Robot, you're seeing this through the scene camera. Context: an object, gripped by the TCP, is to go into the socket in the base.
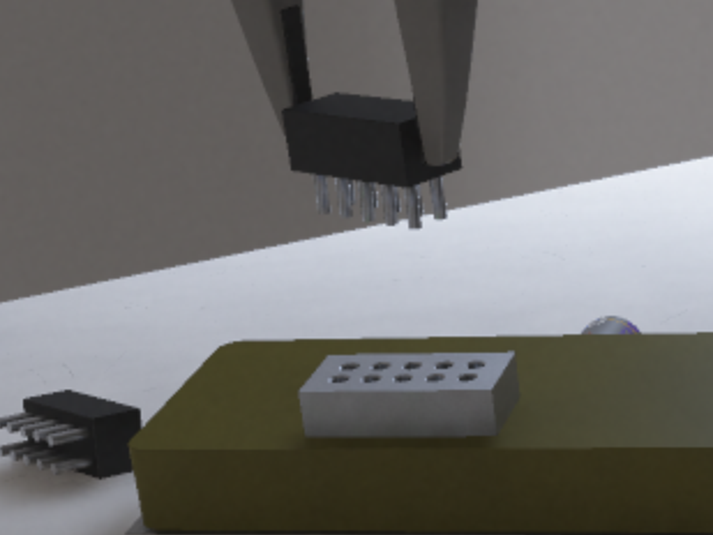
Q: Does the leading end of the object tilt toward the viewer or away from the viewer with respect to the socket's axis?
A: Toward
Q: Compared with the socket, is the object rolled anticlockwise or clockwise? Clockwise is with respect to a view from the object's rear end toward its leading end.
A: Clockwise
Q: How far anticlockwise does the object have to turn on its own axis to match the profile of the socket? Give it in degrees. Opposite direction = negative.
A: 31
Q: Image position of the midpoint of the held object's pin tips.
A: (382,215)
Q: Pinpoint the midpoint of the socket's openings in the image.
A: (407,371)
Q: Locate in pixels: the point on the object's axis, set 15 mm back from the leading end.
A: (372,152)
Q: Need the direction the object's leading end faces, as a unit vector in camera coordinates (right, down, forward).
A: [0.12, 0.92, 0.38]
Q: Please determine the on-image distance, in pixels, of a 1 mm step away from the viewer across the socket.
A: 1.5
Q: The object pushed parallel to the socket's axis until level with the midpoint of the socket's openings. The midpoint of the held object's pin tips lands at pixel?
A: (403,372)
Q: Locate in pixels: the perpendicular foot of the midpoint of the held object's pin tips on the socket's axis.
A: (386,214)
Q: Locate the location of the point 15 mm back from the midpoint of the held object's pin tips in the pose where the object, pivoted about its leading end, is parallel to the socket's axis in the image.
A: (373,153)
